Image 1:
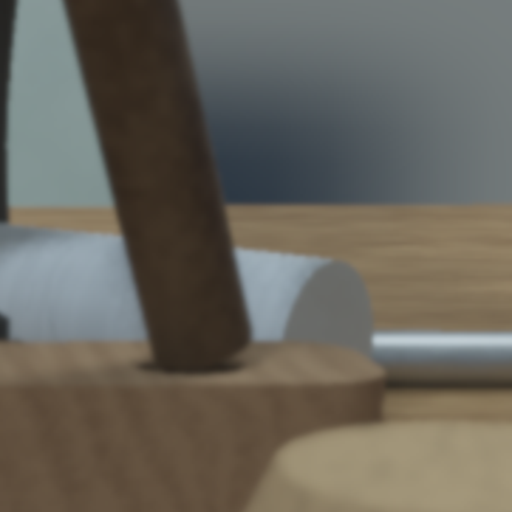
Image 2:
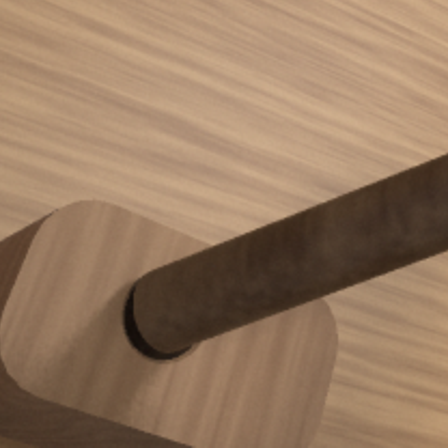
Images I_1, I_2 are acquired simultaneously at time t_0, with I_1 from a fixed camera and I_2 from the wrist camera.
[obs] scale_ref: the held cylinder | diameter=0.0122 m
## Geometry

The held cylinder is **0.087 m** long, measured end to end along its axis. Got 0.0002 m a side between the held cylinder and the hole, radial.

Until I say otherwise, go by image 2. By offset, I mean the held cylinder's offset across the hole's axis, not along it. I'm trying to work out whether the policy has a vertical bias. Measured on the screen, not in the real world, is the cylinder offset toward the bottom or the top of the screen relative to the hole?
Top
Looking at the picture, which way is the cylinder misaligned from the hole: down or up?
Up
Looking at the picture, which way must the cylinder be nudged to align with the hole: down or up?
Down
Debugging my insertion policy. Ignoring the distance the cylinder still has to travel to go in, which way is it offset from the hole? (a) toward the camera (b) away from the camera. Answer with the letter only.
a
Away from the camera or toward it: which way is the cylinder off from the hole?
toward
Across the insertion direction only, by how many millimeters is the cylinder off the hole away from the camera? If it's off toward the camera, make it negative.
-2 mm
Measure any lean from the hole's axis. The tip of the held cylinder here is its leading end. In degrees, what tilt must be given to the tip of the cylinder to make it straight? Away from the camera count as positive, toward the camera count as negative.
+22°
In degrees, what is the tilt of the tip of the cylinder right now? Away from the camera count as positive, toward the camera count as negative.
-22°
